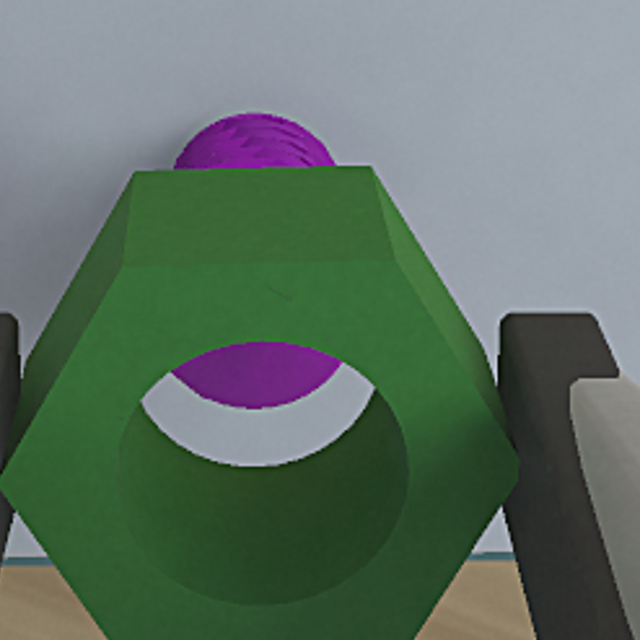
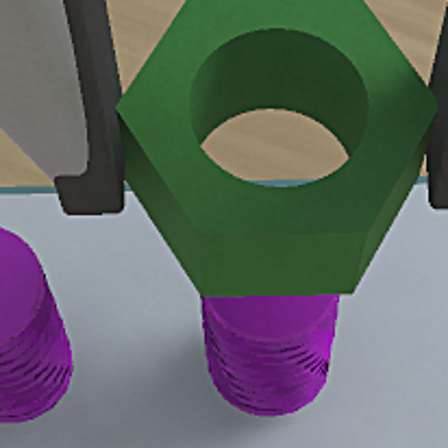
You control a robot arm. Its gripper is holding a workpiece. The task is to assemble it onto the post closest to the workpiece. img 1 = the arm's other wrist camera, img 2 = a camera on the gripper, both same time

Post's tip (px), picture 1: (253, 316)
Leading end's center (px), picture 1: (255, 352)
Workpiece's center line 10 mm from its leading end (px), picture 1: (260, 439)
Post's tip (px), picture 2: (270, 276)
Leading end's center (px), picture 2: (272, 180)
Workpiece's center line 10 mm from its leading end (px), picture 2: (277, 127)
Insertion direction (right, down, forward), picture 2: [0.00, 0.33, 0.95]
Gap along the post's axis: 13.4 mm
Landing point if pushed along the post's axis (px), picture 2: (271, 243)
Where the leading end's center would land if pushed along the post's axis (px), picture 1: (256, 264)

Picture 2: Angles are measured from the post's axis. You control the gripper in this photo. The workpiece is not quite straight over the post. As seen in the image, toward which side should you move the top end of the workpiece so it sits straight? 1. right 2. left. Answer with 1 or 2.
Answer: 2

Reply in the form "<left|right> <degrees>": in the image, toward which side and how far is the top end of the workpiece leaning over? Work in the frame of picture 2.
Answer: right 2

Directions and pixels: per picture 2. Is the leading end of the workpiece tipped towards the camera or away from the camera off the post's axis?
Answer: Away

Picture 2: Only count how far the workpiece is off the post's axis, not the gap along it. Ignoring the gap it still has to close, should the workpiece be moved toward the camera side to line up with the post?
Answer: Yes

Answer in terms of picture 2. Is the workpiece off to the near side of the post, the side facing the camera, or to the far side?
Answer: far

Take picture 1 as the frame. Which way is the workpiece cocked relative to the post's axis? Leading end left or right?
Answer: Left

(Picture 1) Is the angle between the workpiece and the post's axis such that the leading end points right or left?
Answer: Left

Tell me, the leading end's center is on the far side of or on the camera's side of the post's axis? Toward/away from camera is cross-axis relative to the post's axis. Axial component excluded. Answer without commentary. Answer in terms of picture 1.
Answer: Camera's side
